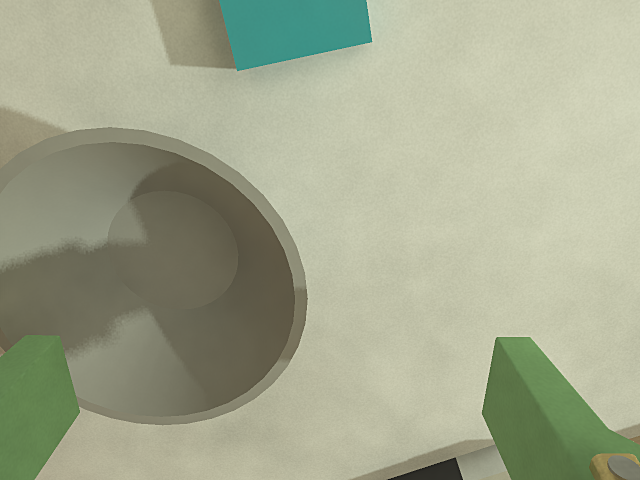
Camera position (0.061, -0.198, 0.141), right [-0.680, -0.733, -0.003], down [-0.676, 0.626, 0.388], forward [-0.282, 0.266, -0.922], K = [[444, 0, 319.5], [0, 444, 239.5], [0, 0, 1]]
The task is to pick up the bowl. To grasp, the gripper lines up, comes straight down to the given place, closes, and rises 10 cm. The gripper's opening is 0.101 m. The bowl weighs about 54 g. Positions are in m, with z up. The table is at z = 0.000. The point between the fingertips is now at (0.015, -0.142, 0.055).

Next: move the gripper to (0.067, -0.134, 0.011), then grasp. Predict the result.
It's held firmly, and lifts cleanly.

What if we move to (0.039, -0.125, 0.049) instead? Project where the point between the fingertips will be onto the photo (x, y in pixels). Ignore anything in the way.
(166, 341)

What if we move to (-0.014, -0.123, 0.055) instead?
(304, 477)

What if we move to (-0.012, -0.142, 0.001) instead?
(343, 322)
